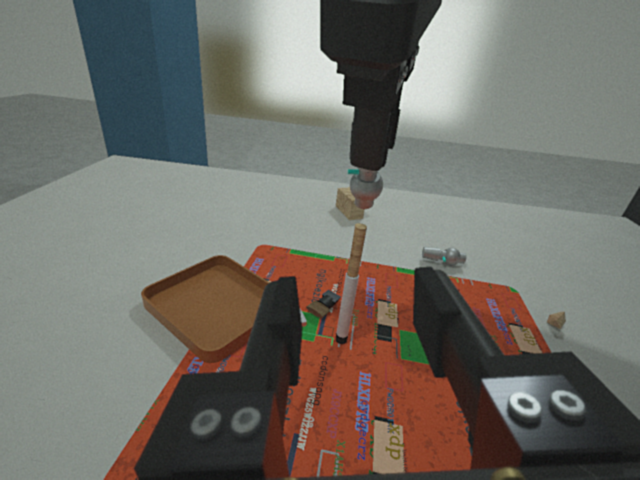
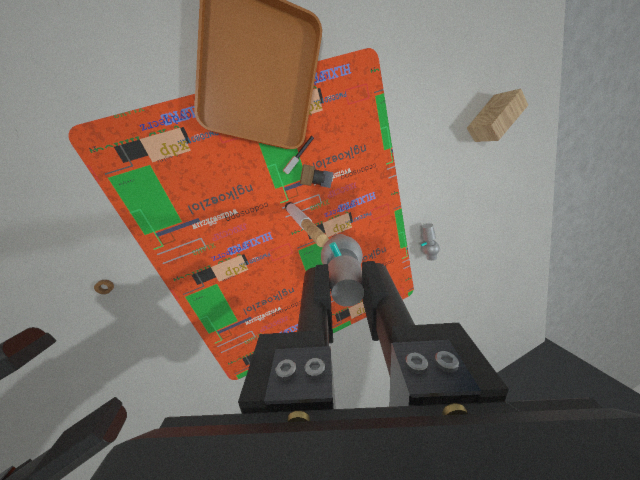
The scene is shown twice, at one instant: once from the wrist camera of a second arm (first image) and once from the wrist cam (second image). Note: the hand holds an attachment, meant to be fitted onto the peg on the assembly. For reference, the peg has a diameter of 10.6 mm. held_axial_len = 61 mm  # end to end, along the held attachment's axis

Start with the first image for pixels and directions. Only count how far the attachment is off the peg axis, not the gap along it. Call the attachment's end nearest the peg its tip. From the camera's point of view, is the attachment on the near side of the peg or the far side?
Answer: The far side.
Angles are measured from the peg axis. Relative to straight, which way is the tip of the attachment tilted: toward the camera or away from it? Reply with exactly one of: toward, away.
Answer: away
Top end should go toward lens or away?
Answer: away
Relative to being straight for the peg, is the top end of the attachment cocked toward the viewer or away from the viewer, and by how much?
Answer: Toward the viewer, 18°
